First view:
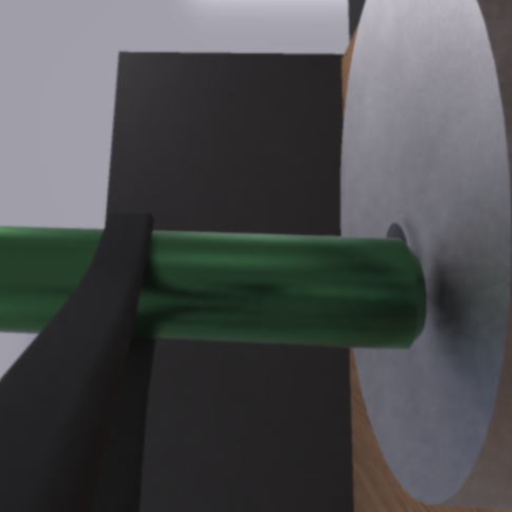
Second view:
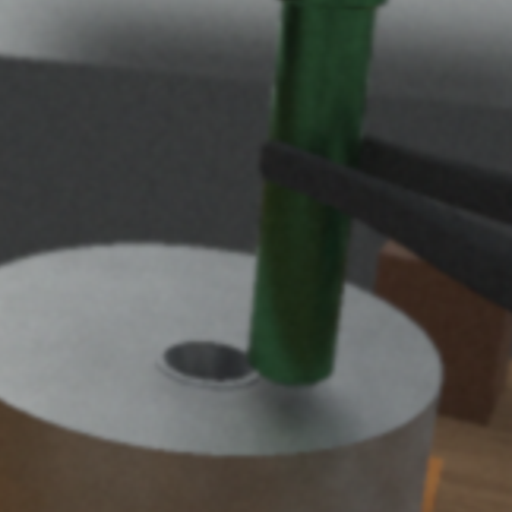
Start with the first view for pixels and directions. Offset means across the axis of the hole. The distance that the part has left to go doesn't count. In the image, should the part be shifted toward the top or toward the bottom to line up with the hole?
Toward the top

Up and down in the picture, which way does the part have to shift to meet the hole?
Up

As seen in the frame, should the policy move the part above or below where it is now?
Above

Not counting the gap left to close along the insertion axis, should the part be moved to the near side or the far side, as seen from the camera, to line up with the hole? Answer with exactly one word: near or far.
far
